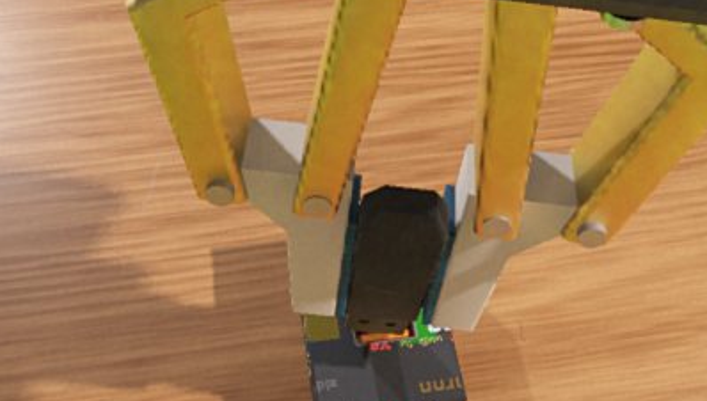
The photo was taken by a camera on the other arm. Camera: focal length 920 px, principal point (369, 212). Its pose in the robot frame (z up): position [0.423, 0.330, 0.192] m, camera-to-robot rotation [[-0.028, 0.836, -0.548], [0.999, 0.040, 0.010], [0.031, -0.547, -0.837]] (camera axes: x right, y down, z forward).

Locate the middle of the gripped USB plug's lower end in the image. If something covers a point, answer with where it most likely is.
(375, 322)

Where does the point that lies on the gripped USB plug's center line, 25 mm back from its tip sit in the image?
(389, 273)

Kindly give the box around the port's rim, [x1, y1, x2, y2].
[353, 315, 416, 344]

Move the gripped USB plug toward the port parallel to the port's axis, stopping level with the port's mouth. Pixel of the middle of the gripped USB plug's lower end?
(375, 328)

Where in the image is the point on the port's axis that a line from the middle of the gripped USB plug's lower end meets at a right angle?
(385, 324)

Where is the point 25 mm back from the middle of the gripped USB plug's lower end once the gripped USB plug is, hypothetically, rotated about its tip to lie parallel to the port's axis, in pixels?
(380, 261)

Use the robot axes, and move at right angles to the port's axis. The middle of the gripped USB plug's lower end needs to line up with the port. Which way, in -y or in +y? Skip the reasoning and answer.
+y

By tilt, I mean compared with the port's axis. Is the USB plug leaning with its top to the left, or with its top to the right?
Top to the right

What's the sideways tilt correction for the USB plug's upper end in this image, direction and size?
Left, 4.1°

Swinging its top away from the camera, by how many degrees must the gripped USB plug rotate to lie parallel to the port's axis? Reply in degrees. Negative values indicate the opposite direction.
+5.3

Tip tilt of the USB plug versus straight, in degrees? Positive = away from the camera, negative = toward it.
+5.3°

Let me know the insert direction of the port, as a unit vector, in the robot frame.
[0.00, 0.00, -1.00]

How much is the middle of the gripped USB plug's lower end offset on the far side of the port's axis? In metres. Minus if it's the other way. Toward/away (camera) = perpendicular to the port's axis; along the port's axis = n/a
+0.0001

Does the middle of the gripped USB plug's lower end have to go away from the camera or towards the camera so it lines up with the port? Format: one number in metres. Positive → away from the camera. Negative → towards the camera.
-0.0001

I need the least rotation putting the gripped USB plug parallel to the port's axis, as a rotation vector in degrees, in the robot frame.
[4, -6, 0]

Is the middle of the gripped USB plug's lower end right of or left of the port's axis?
Left

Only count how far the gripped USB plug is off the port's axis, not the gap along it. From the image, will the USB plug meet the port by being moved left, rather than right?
No

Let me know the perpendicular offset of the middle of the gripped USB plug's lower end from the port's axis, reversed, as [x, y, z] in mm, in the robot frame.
[0.2, 2.0, 0.0]

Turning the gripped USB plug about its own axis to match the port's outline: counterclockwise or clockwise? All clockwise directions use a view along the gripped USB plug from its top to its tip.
Counterclockwise

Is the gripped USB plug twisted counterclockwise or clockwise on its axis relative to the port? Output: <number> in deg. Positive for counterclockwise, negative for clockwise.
-13.3
